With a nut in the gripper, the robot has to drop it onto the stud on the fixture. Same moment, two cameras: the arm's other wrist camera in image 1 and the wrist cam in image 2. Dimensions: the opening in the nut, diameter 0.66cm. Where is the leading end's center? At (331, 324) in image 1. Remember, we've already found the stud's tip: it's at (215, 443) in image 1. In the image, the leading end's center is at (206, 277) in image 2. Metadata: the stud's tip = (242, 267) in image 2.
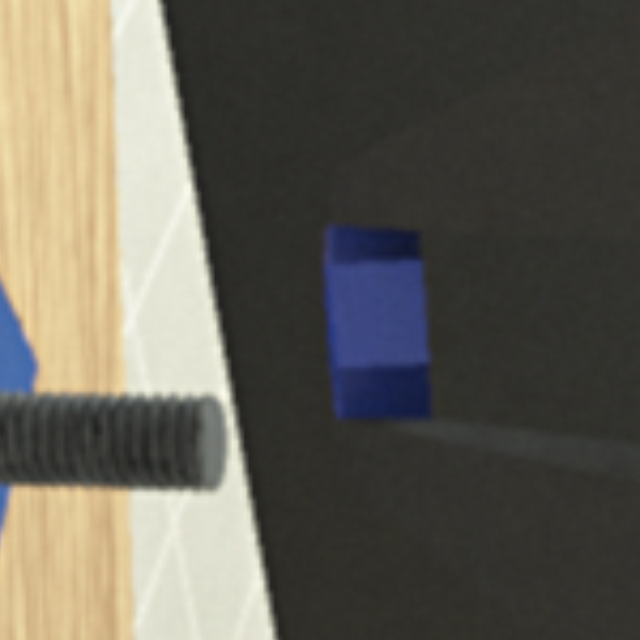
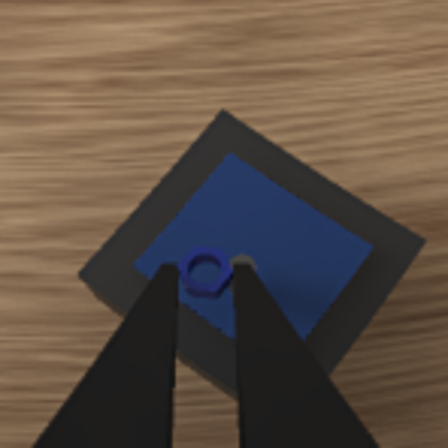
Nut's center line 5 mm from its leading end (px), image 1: (423, 319)
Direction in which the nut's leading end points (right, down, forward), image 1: [-0.97, 0.06, 0.25]
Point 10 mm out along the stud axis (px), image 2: (243, 258)
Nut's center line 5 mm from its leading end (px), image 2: (205, 268)
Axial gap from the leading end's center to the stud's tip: 7.7 mm
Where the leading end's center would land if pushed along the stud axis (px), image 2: (207, 283)
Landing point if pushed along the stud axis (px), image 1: (196, 323)
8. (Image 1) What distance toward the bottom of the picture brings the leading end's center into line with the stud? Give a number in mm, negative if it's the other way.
6.9
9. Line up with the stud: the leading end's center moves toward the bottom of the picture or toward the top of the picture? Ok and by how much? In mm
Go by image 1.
6.9 mm down
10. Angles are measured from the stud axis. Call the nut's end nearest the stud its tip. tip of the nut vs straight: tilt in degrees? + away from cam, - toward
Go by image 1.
-11°
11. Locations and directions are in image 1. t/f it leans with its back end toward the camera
false
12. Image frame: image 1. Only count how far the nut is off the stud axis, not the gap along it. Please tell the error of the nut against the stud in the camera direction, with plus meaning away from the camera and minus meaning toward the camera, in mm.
-4.1 mm
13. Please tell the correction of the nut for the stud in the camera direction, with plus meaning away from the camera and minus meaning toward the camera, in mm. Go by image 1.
+4.1 mm
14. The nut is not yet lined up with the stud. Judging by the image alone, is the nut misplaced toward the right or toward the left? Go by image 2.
Toward the left
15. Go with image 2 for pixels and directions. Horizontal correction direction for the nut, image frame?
right
